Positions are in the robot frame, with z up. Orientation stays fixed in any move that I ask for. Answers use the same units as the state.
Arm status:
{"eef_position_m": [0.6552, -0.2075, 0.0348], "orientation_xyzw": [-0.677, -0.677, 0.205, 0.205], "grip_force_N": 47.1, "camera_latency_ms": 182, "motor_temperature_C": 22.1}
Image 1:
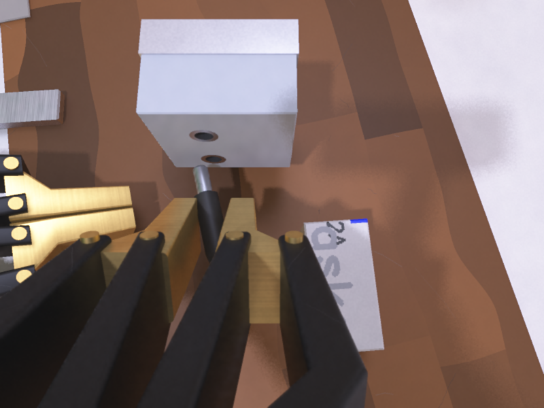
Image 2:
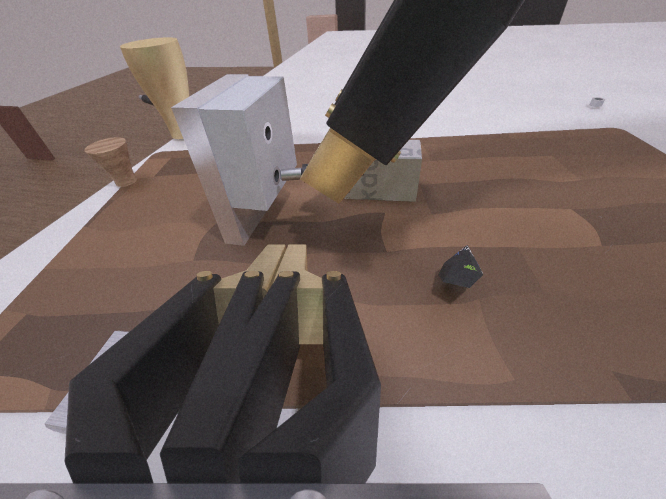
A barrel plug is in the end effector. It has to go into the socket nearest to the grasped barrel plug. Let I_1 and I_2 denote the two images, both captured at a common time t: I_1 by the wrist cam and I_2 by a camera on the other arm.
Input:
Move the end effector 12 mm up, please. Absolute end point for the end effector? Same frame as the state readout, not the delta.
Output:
[0.6552, -0.2075, 0.0468]
